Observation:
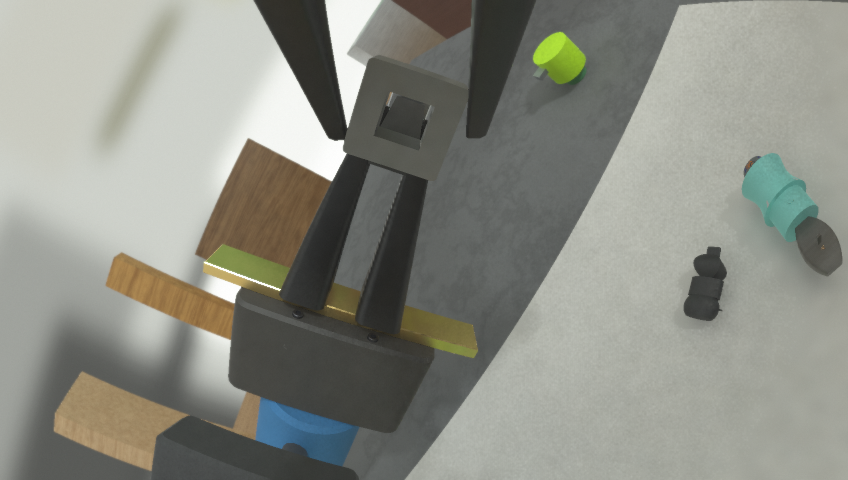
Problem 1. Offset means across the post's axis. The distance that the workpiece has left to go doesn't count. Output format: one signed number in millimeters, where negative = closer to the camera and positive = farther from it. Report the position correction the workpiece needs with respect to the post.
14.5
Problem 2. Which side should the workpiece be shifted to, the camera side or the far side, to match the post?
The far side, 14.5 mm.
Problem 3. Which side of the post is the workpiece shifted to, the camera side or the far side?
The camera side, 14.5 mm.
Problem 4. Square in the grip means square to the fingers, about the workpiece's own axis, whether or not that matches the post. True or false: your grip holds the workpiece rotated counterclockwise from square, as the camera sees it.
False
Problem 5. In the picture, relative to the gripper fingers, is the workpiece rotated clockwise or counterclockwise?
It's rotated clockwise.
